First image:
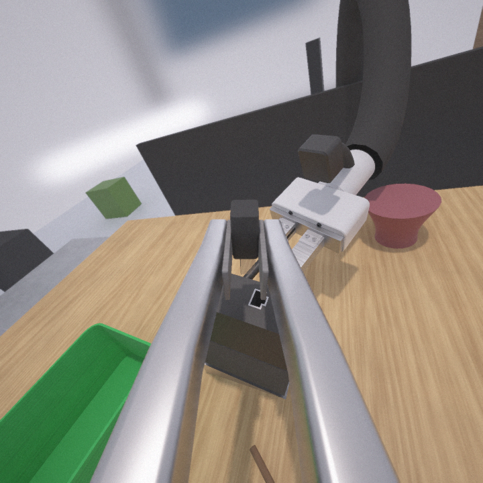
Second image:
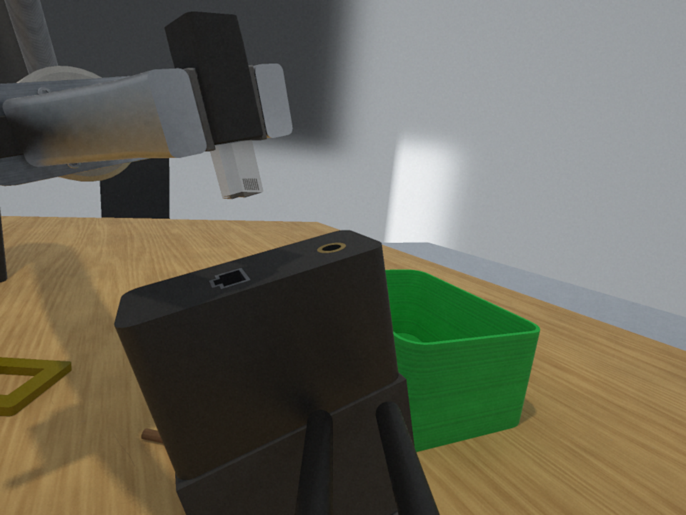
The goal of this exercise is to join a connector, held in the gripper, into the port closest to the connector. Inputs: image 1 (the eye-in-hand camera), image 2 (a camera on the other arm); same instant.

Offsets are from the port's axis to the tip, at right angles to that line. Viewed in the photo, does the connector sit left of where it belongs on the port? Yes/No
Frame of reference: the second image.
No
